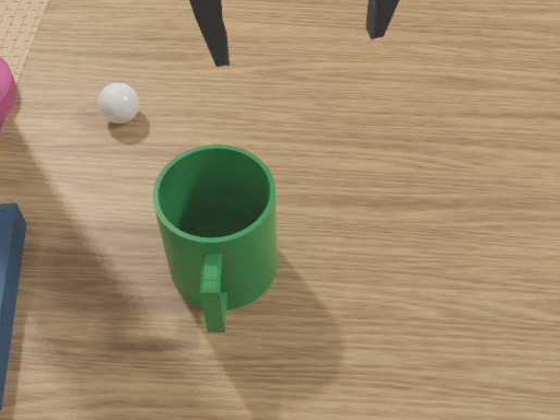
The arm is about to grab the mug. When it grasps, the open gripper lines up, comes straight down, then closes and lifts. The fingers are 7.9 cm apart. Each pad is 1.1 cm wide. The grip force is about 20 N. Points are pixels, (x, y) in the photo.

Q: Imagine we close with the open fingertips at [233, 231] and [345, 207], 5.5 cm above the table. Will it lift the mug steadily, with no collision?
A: Yes.
